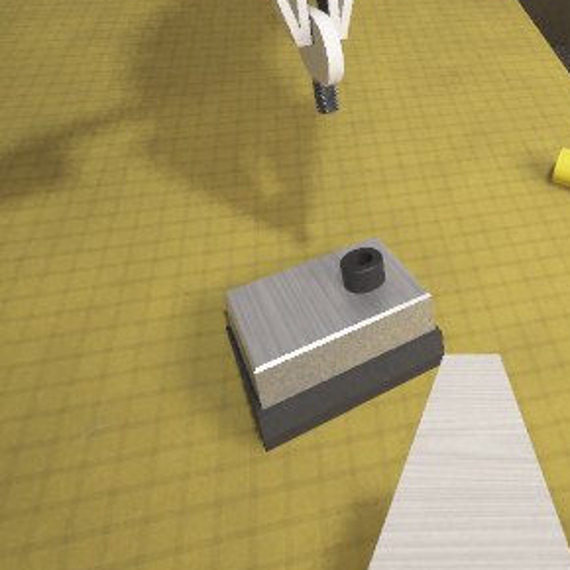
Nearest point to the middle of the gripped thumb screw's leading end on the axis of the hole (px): (338, 108)
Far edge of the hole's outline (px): (360, 252)
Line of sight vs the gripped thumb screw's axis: 68 deg
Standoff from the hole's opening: 60.4 mm
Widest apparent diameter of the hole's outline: 23 px
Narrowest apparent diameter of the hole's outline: 13 px
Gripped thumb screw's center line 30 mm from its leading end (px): (314, 25)
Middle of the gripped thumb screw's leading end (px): (328, 110)
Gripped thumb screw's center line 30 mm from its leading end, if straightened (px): (315, 24)
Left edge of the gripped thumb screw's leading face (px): (317, 111)
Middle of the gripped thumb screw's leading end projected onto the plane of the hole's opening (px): (352, 261)
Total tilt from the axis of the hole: 2 deg
